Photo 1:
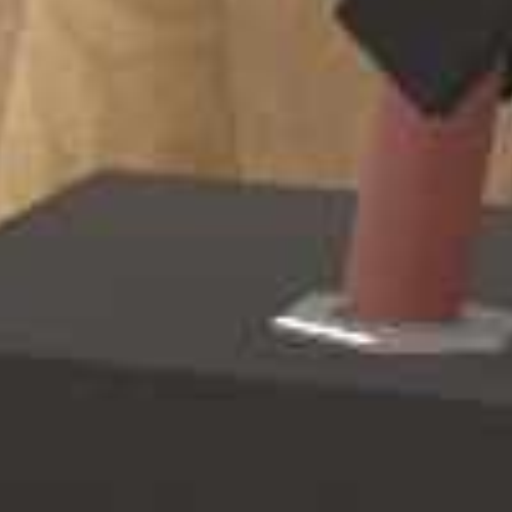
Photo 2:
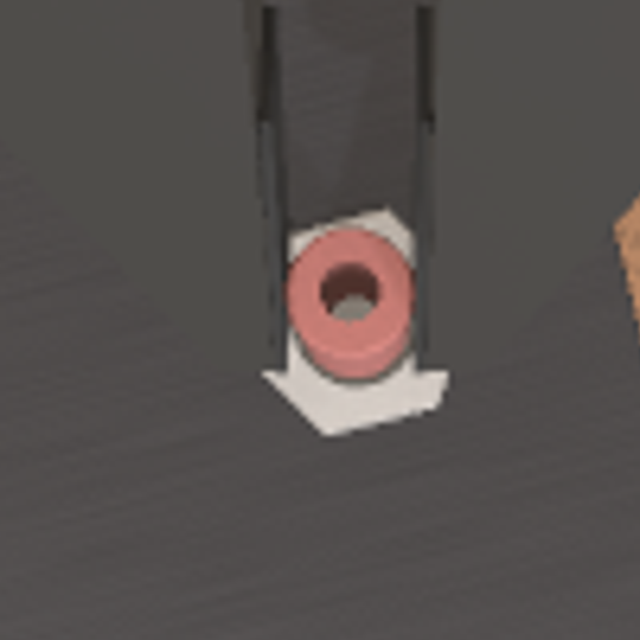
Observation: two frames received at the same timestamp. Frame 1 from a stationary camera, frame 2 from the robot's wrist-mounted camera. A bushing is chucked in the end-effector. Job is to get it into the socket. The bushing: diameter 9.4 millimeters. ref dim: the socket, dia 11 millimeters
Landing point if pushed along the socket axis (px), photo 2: (355, 322)
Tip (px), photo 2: (354, 323)
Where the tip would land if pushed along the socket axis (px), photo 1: (401, 315)
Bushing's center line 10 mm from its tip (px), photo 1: (423, 183)
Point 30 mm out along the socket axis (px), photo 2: (350, 345)
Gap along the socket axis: 0.0008 m
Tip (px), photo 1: (401, 306)
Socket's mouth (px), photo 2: (355, 323)
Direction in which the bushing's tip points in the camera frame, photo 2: [0.00, 0.05, 1.00]

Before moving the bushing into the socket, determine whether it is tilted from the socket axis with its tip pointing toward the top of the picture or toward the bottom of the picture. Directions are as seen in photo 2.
Down

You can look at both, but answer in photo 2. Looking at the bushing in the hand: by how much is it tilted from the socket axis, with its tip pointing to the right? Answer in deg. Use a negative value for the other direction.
0

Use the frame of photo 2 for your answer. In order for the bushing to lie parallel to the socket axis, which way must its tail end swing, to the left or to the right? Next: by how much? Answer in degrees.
0°
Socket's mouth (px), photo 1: (399, 315)
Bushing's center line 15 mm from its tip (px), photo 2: (352, 307)
